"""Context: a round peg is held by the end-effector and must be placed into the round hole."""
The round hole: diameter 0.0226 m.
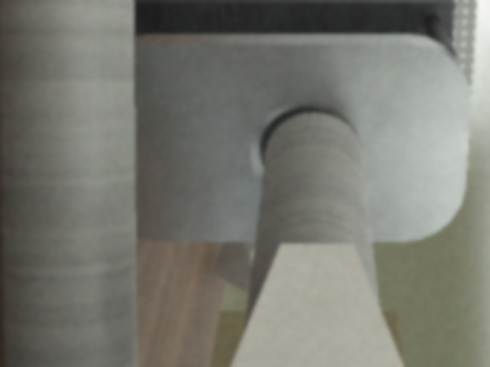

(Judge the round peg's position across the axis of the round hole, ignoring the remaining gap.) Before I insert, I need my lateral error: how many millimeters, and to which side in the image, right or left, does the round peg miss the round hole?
2 mm, right
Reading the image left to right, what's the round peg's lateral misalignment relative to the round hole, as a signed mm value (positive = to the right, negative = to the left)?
+2 mm
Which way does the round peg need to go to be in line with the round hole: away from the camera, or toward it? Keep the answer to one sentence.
It needs to go away from the camera.
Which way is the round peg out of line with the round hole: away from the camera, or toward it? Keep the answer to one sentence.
It is out of line toward the camera.
